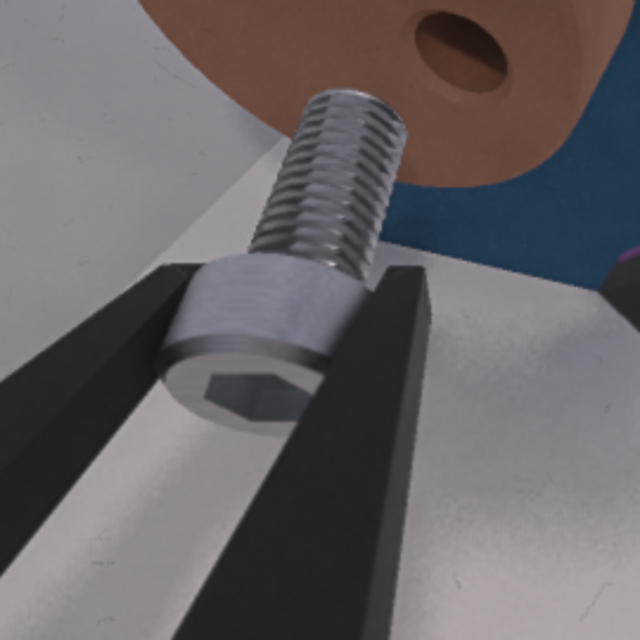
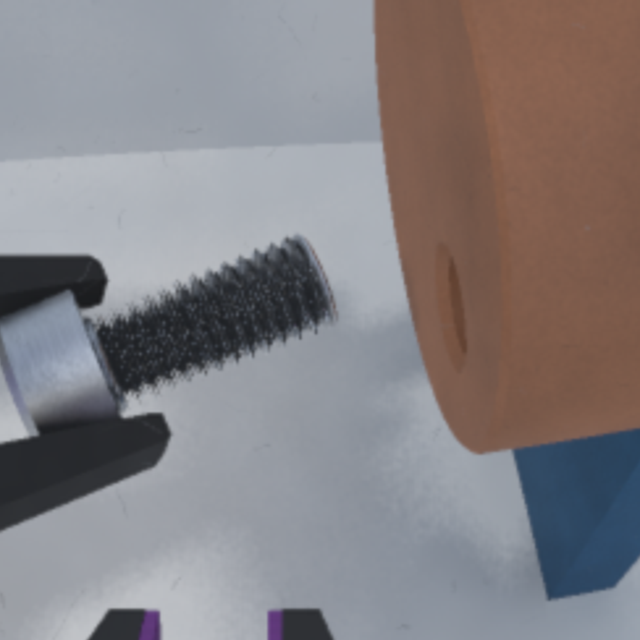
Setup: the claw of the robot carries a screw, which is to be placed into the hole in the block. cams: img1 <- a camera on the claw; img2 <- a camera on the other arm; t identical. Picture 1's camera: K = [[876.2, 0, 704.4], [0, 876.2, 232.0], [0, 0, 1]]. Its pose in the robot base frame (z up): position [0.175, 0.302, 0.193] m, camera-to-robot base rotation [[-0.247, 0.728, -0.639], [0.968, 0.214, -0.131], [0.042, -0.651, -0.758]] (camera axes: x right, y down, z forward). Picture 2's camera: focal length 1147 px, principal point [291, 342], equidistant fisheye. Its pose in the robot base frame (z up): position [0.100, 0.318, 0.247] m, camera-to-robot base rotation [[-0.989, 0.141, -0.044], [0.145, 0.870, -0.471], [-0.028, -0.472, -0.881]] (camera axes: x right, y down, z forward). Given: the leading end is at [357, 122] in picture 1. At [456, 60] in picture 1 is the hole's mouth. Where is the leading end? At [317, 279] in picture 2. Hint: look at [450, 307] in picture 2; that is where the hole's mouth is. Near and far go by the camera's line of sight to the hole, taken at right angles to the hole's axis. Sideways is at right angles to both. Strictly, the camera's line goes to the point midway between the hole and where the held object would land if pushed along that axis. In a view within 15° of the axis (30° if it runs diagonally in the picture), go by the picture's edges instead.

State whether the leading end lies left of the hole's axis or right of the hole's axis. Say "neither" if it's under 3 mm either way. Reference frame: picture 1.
Left

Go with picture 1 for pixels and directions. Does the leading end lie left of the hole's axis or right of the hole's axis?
Left

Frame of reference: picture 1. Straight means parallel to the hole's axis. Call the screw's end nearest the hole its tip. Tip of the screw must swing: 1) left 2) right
2

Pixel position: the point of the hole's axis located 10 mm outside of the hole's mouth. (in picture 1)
[430, 97]

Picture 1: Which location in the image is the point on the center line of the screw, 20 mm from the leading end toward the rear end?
[323, 220]

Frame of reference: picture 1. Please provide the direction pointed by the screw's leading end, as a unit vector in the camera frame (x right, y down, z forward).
[-0.01, -0.78, 0.63]

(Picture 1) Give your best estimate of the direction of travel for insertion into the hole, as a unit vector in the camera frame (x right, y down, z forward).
[0.25, -0.73, 0.64]

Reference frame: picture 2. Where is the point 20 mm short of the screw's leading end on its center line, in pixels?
[196, 327]

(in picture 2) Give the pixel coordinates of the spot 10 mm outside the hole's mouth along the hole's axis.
[385, 316]

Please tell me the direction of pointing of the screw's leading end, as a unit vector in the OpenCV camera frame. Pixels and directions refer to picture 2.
[0.92, -0.37, 0.14]

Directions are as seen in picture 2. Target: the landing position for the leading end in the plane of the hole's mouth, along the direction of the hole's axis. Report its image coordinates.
[439, 262]

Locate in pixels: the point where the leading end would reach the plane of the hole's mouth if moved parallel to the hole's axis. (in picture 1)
[413, 50]
